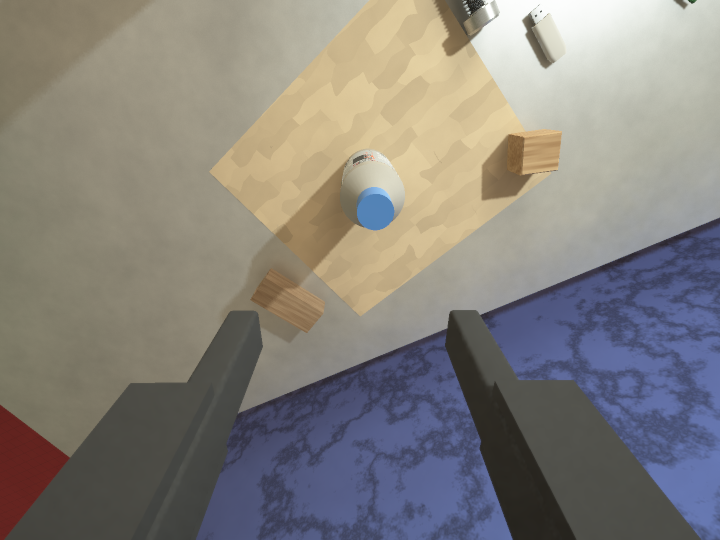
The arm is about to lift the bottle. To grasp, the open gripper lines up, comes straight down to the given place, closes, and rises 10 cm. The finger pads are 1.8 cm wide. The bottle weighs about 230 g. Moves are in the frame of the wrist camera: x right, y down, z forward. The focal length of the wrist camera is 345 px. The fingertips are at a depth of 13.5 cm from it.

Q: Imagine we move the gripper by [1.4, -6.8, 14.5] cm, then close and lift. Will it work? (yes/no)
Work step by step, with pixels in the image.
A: Open fingertips: [328, 215] and [418, 215]
Their height above the table: 13.7 cm
Way in: clear.
The fingers overlap it by 2.2 cm from their tips.
Width at the pads: 2.7 cm
Once gripped, the pads press on it about 10° from head-on.
Weight: about 230 g
Center of mass: [370, 186], 0.8 cm horizontally from the middle of where it's gripped
The pads can hold that.
Answer: yes
